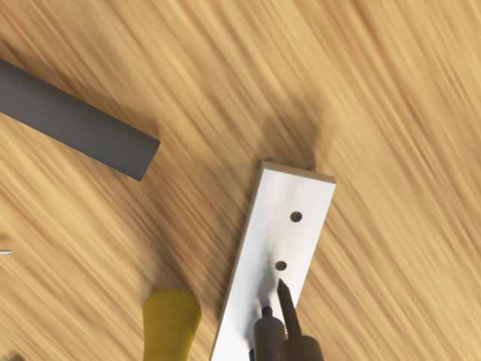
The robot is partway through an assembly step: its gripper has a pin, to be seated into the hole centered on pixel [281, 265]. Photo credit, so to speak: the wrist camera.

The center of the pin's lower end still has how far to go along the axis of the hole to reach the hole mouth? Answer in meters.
0.0232 m

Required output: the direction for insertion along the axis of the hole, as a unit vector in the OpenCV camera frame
[-0.02, -0.39, 0.92]

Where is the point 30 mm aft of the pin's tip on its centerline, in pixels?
[296, 340]

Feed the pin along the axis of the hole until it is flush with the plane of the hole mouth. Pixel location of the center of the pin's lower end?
[274, 245]

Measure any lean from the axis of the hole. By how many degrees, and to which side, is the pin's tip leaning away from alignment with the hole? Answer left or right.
3 degrees, left

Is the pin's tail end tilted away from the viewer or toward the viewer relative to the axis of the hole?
Away

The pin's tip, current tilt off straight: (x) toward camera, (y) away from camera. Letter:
x

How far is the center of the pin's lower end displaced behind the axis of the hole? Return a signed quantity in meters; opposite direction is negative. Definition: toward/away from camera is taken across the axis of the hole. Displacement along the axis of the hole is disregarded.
-0.0094

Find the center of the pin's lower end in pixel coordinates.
[280, 278]

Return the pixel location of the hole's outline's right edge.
[287, 264]

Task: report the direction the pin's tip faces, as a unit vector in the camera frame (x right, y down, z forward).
[-0.09, -0.46, 0.88]

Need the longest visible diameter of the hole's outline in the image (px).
12 px

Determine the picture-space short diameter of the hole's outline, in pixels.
10 px
